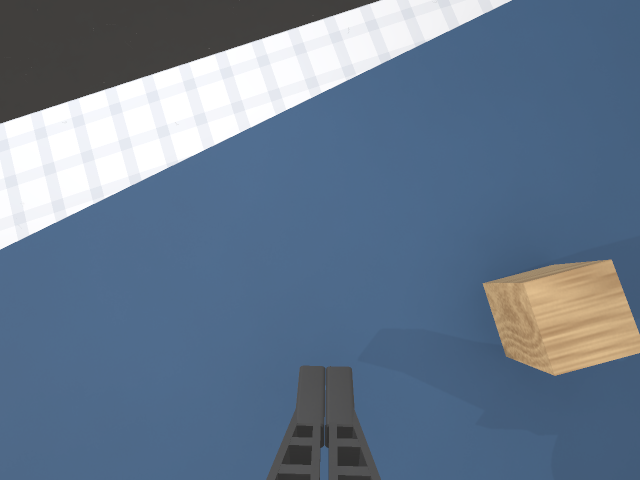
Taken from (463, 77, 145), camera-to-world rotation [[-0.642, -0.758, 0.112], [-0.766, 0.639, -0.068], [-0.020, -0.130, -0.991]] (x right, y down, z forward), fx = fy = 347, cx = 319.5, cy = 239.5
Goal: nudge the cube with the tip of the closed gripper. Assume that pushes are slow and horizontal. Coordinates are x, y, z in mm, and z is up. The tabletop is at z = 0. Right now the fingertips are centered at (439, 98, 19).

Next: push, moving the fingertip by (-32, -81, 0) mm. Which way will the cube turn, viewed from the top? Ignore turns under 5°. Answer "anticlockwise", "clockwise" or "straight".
clockwise
